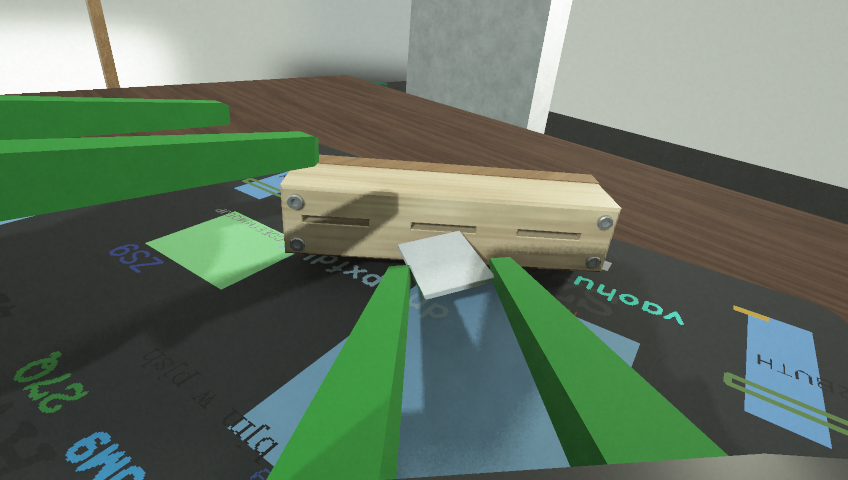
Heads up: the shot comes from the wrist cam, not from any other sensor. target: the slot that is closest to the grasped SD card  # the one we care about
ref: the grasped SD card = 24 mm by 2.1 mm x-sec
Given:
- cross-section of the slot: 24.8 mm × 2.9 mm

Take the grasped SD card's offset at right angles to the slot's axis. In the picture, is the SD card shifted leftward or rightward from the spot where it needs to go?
It's shifted leftward.
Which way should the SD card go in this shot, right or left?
It should go right.
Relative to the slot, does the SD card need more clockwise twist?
Yes.
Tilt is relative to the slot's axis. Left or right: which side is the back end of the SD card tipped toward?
Right
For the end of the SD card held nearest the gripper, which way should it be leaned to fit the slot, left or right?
left
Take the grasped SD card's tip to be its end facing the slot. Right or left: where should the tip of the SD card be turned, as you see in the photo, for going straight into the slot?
right
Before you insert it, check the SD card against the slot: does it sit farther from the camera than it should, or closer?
Farther
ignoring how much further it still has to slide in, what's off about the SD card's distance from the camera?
it's too far
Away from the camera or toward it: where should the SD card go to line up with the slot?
Toward it
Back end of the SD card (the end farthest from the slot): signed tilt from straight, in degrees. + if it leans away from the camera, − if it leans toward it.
3°
